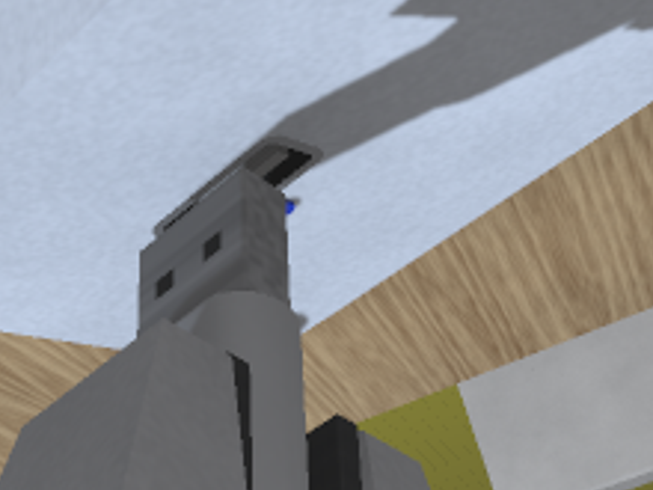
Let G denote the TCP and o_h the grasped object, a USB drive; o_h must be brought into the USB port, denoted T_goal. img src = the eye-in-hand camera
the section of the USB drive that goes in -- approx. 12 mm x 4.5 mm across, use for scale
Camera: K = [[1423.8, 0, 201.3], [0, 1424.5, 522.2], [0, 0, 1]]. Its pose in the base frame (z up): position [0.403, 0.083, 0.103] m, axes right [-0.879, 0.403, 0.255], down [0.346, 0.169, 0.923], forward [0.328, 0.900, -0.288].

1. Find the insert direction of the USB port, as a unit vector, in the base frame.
[0.00, 0.00, -1.00]

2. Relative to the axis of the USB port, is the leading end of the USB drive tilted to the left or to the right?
right

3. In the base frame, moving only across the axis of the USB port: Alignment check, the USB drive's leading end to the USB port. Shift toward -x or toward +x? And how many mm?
-x, 1.5 mm

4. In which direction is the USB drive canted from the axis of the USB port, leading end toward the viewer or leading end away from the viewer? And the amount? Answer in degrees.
away, 18°

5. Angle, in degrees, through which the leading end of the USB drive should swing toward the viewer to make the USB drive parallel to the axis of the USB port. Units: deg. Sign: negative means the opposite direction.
18

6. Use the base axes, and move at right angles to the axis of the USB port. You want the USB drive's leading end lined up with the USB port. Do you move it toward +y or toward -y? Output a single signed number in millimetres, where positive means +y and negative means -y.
3.8

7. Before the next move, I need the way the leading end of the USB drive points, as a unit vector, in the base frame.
[-0.12, 0.34, -0.93]

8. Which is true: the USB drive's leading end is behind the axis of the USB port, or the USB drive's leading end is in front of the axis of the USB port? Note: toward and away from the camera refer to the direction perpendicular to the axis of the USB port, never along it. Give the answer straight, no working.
in front

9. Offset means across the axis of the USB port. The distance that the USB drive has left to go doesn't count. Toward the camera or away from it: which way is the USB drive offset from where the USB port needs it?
Toward
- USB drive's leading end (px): [210, 222]
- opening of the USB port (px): [236, 193]
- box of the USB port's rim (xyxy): [159, 141, 315, 240]
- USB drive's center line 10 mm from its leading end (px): [211, 324]
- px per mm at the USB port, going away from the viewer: 6.3
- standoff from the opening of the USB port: 3.5 mm
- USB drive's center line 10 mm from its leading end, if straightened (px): [245, 339]
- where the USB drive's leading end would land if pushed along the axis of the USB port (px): [199, 183]
